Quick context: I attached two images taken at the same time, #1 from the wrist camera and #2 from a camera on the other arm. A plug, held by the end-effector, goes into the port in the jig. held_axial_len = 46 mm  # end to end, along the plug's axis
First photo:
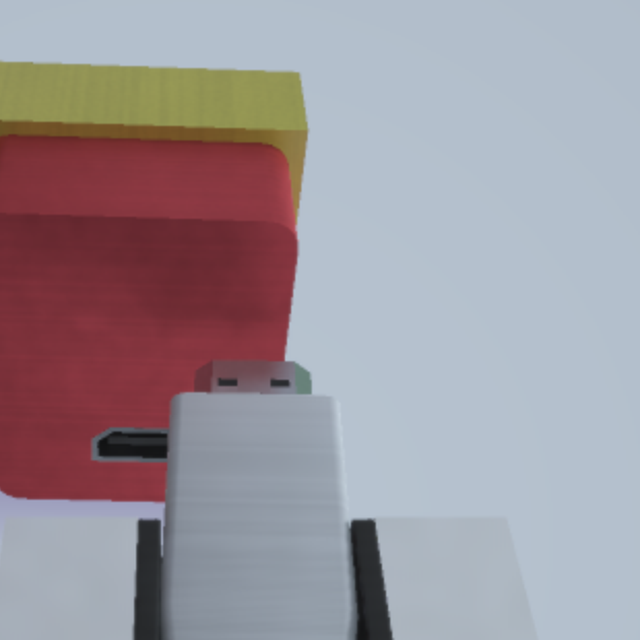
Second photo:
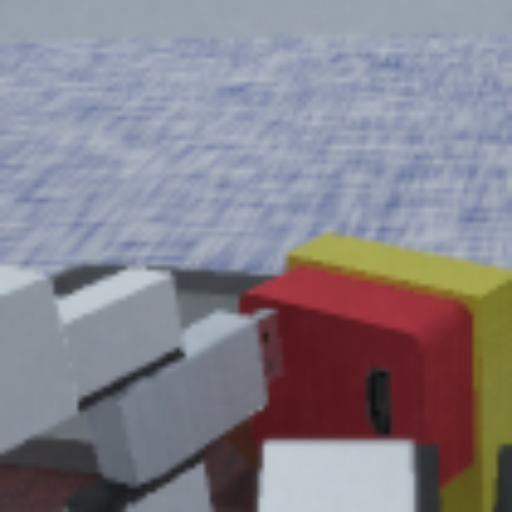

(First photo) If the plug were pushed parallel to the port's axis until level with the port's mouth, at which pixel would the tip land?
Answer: [249, 332]
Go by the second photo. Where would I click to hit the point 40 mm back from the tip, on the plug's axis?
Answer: [132, 426]
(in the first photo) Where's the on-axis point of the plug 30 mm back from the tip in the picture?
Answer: [255, 563]
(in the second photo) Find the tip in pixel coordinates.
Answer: [271, 340]
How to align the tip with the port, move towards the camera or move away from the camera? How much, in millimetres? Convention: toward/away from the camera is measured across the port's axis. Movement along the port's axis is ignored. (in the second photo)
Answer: Towards, 8.6 mm
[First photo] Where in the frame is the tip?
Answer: [252, 373]
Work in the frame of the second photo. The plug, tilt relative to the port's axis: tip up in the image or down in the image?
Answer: Up
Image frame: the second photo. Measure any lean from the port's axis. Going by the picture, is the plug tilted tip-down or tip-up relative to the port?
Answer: tip-up
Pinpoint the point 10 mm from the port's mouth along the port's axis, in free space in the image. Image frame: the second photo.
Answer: [348, 421]
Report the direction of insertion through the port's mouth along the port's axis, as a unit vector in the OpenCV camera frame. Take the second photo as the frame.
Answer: [0.58, -0.43, 0.69]
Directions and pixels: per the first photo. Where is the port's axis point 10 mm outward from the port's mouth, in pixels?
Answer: [147, 496]
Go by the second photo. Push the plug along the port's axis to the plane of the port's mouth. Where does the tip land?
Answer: [297, 326]
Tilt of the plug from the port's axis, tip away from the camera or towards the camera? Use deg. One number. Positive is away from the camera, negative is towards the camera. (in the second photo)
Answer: 0
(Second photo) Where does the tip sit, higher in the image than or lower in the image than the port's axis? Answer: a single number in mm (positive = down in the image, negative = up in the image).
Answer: -21.8
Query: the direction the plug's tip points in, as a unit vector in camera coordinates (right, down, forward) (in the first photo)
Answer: [0.03, -0.75, 0.66]
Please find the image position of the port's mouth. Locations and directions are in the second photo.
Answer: [378, 401]
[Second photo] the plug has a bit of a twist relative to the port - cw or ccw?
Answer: ccw
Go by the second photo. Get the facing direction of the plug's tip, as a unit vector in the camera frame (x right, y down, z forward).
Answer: [0.56, -0.46, 0.69]
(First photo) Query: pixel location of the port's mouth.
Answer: [149, 445]
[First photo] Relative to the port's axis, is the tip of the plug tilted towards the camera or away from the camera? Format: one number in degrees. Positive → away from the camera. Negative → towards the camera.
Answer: -1
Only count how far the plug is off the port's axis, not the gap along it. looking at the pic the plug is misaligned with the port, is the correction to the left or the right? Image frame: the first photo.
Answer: to the left
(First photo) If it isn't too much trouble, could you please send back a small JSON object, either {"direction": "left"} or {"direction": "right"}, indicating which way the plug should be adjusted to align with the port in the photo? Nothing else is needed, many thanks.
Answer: {"direction": "left"}
